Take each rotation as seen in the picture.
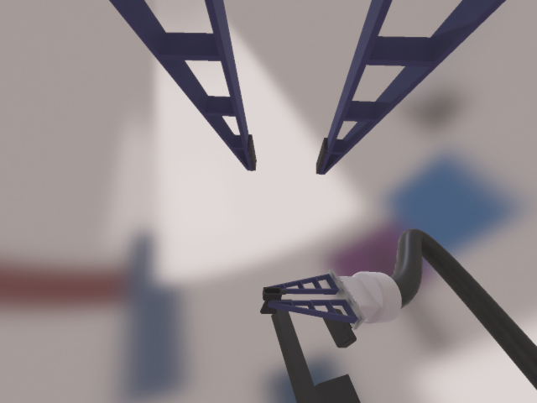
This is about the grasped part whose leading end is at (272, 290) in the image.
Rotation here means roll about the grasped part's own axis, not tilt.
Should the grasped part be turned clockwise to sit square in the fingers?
no
